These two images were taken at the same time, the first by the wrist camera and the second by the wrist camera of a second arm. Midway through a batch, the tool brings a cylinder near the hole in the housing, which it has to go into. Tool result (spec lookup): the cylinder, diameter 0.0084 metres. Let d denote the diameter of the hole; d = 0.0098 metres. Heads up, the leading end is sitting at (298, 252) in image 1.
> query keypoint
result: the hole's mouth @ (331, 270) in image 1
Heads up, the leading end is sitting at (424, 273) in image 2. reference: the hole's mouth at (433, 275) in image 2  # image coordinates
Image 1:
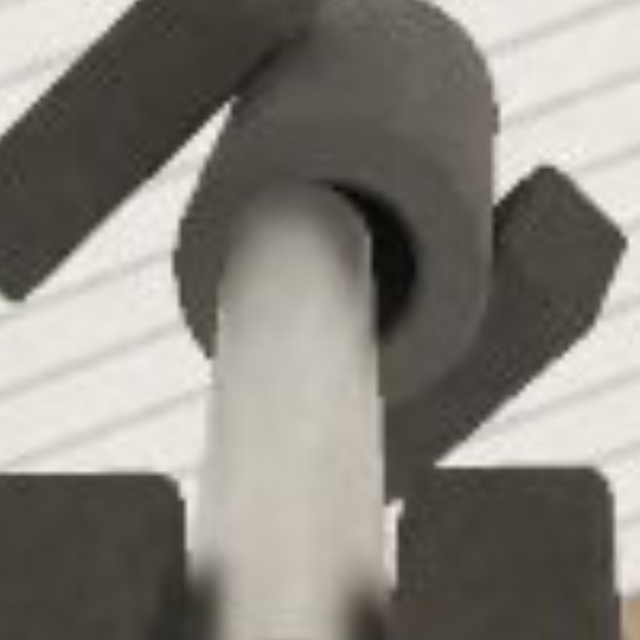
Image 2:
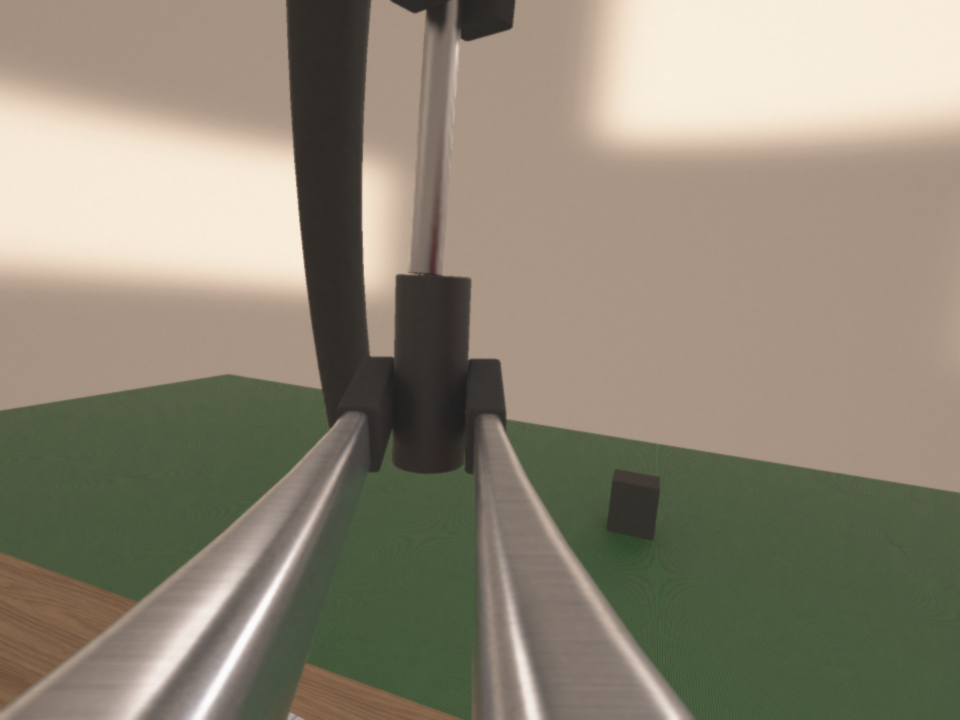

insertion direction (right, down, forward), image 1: [-0.03, -0.29, 0.96]
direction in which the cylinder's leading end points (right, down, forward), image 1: [-0.09, -0.29, 0.95]
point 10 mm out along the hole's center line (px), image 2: (435, 234)
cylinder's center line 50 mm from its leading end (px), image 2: (440, 58)
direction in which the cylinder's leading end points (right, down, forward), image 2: [-0.08, 0.99, 0.10]
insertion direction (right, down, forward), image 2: [-0.04, 0.99, 0.14]
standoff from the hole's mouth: 0 mm
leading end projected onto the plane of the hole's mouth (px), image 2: (424, 275)
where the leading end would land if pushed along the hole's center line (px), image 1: (299, 250)
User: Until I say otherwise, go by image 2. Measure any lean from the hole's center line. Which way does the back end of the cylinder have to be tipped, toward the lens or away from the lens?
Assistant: Toward the lens
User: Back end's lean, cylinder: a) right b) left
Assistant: a
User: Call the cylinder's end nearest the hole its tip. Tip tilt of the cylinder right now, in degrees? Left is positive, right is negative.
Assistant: +3°
